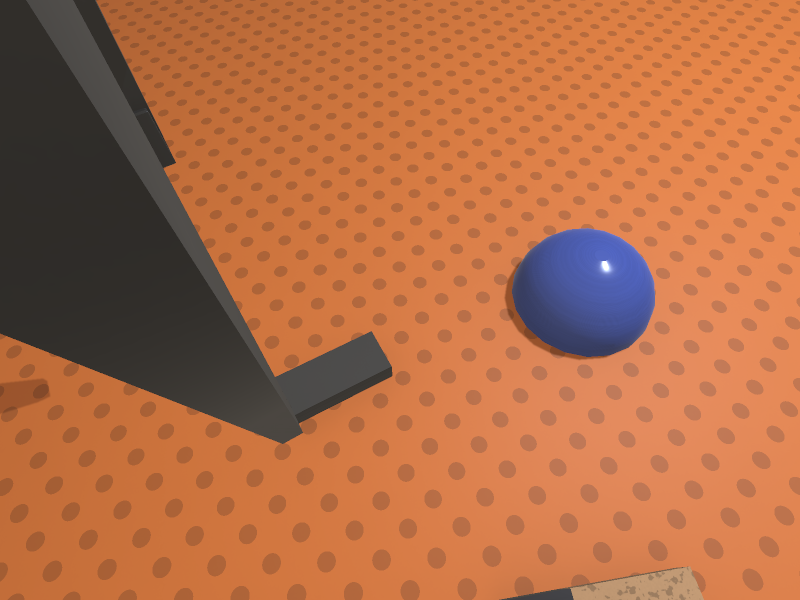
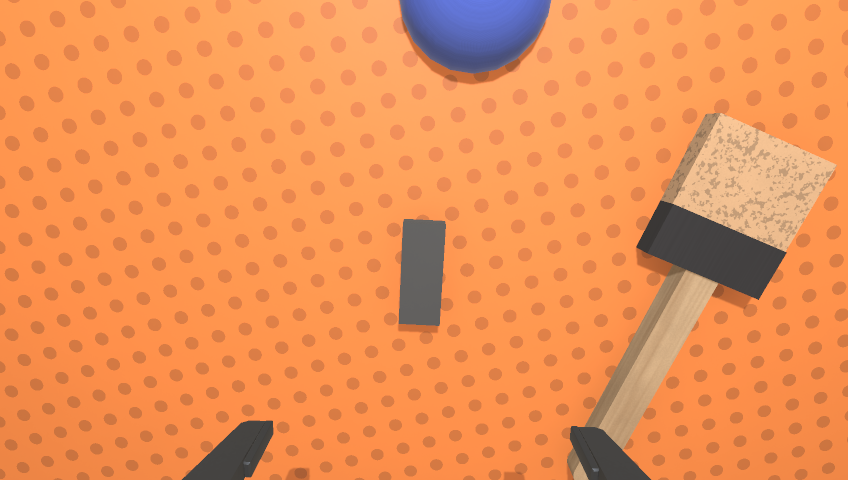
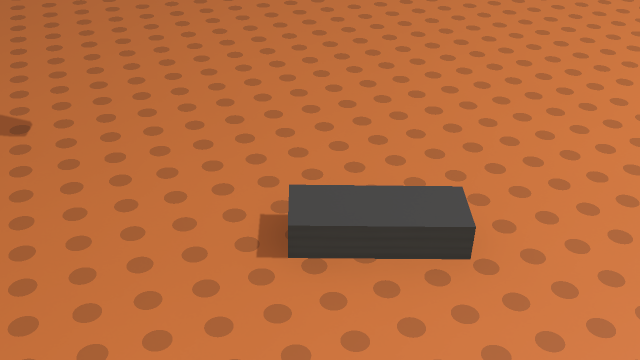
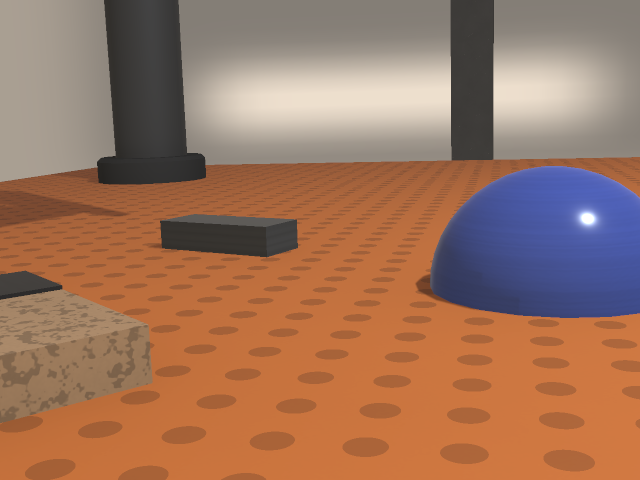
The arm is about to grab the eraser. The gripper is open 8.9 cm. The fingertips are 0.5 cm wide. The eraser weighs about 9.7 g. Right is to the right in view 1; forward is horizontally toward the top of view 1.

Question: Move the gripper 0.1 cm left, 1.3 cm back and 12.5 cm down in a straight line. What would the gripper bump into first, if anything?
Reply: The table
